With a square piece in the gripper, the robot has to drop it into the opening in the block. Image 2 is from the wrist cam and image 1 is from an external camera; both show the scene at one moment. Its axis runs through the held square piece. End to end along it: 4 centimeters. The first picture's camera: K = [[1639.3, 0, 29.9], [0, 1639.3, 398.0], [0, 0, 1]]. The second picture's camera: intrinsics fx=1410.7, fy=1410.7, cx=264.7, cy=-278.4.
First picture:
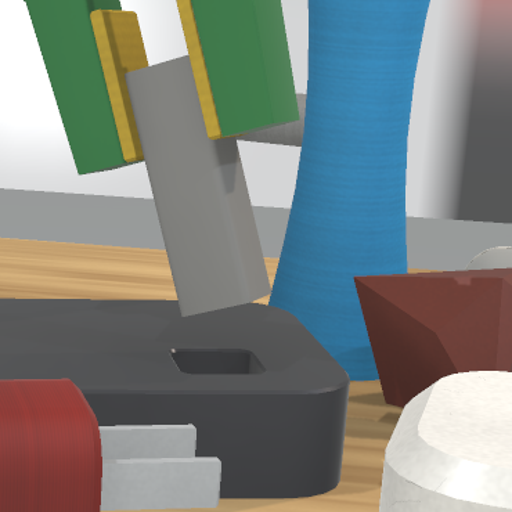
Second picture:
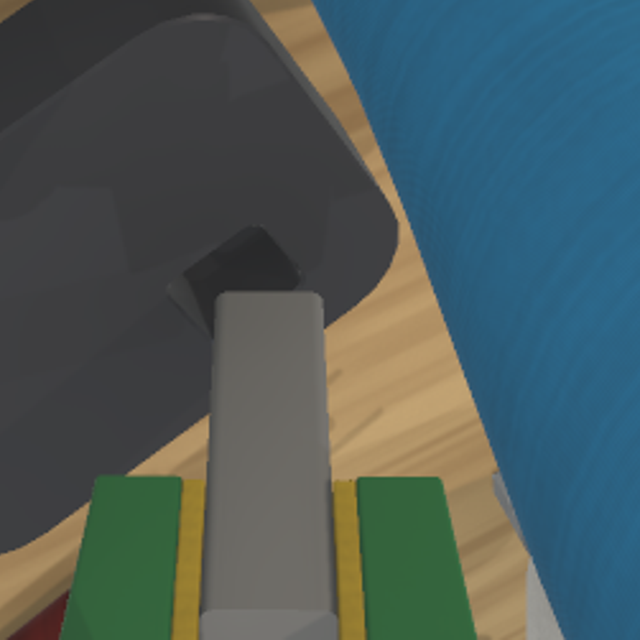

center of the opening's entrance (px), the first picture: [216, 361]
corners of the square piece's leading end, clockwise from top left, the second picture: [215, 291], [323, 292], [321, 378], [216, 377]
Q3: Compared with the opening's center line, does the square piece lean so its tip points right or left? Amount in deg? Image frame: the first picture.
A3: right, 17.3 degrees
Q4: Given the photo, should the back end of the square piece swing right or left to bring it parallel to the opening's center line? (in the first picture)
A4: right
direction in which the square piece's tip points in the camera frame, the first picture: [0.24, 0.97, 0.09]
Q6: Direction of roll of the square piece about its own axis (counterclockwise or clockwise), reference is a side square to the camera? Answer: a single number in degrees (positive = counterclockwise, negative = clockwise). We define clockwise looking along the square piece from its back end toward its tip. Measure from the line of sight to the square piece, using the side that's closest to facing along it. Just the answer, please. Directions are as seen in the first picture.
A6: -20.4
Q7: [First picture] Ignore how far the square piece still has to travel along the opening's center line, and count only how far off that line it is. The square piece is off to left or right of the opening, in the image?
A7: Right
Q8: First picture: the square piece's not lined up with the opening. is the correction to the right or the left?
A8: to the left
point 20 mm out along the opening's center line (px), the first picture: [225, 241]
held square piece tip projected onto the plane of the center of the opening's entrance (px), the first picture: [223, 360]
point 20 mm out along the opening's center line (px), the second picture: [295, 417]
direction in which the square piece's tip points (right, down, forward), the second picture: [0.00, -0.32, 0.95]
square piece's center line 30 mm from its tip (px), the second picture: [268, 564]
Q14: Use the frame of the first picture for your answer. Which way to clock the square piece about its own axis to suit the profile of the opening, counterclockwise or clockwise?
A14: counterclockwise
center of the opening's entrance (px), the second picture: [237, 286]
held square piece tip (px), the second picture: [269, 335]
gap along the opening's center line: 9.4 mm
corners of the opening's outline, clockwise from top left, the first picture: [168, 349], [248, 349], [266, 373], [183, 373]
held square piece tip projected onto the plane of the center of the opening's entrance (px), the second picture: [243, 277]
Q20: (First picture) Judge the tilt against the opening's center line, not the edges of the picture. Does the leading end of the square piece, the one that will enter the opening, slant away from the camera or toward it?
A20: toward
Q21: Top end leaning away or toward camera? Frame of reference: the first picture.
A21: away
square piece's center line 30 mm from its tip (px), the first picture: [184, 123]
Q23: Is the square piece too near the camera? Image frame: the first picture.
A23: No
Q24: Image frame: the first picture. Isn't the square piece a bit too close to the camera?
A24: No
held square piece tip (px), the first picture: [227, 304]
